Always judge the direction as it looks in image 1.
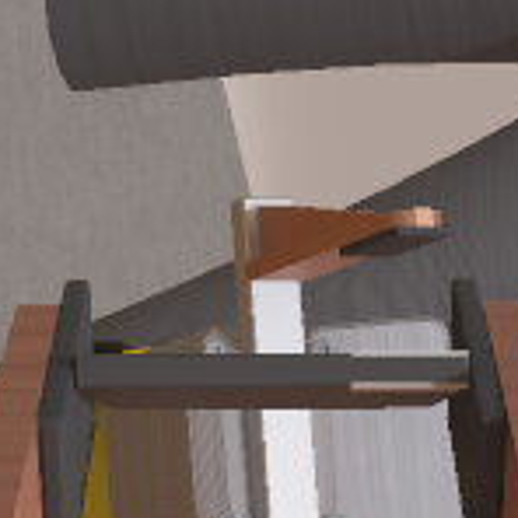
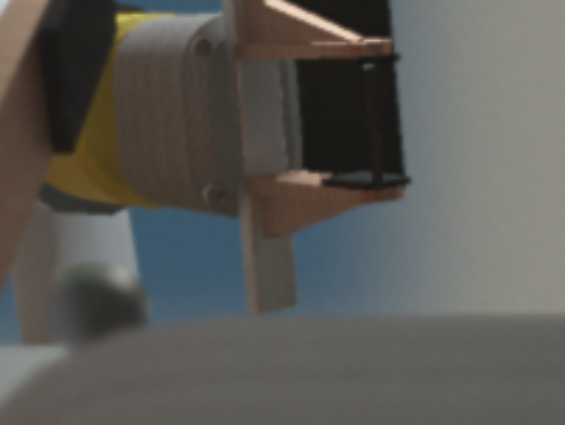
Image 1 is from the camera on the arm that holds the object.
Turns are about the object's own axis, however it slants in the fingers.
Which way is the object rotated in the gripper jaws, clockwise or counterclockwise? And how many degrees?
0 deg
